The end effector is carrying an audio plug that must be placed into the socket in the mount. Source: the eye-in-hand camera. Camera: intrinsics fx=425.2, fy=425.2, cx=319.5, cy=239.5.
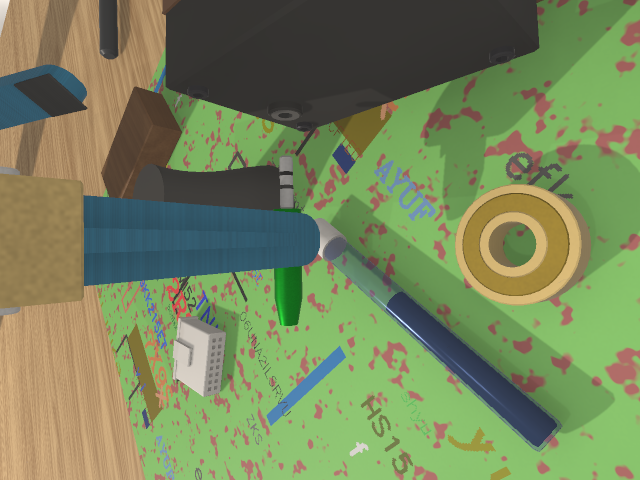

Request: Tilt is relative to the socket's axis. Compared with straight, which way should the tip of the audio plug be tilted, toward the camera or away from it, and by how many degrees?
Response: Away from the camera, 5°

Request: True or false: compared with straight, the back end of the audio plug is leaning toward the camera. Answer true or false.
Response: false
